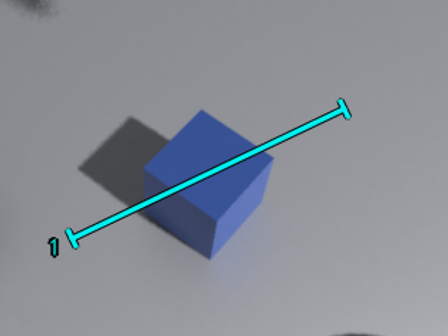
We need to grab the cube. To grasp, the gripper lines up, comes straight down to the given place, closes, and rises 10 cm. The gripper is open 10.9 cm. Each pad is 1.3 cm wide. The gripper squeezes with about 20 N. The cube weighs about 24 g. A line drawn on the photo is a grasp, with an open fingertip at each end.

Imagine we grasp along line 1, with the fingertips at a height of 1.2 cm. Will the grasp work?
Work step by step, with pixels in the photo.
Open fingertips: (72, 238) and (344, 108)
Way in: clear.
The fingers overlap it by 1.8 cm from their tips.
Width at the pads: 3.3 cm
Once gripped, the pads press on it about 10° from head-on.
Weight: about 24 g
Center of mass: (205, 186), 0.6 cm horizontally from the middle of where it's gripped
The pads can hold that.
Answer: Yes.
